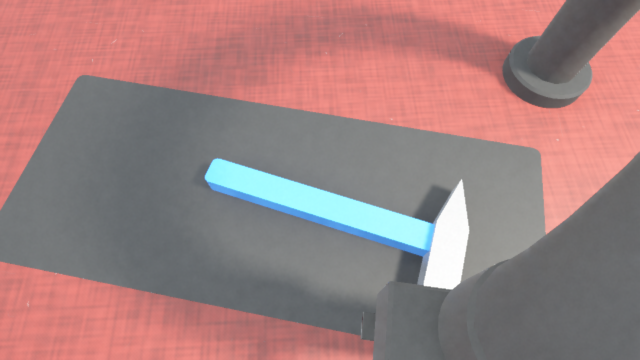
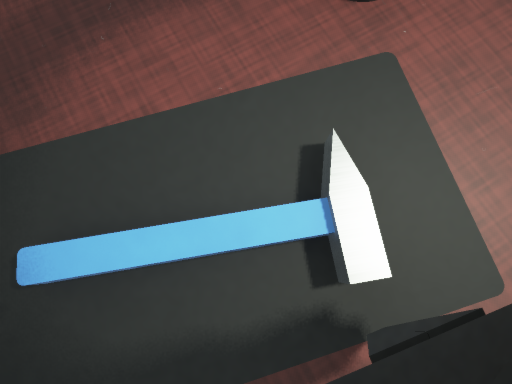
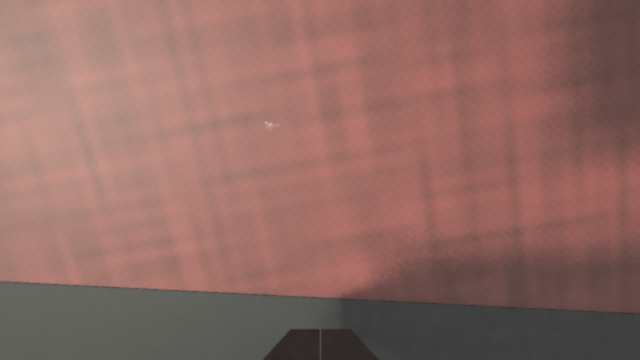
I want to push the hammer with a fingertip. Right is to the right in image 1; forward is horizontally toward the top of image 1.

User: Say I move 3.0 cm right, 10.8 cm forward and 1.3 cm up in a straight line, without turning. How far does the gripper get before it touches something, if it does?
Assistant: About 3.0 cm
